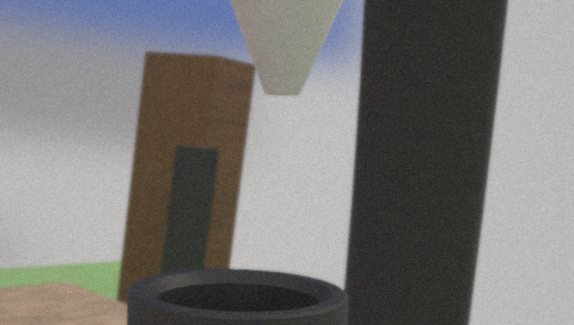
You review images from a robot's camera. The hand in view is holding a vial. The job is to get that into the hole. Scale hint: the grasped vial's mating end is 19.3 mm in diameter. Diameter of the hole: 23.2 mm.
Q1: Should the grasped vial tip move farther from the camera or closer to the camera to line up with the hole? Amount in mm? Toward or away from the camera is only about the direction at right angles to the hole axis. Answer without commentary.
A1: closer, 0.4 mm
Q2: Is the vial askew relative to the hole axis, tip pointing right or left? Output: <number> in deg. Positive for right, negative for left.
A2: 0
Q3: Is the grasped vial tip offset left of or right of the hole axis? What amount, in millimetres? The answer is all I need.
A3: right, 5.2 mm
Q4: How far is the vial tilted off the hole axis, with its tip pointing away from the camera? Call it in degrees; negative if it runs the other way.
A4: 0
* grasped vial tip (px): (282, 94)
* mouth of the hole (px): (238, 288)
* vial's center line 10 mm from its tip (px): (285, 20)
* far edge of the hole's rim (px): (240, 273)
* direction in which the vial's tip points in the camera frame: [-0.04, 0.99, 0.10]
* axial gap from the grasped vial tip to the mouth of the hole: 27.4 mm
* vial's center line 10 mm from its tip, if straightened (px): (284, 20)
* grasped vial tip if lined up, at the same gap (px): (244, 93)
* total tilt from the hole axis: 0 degrees
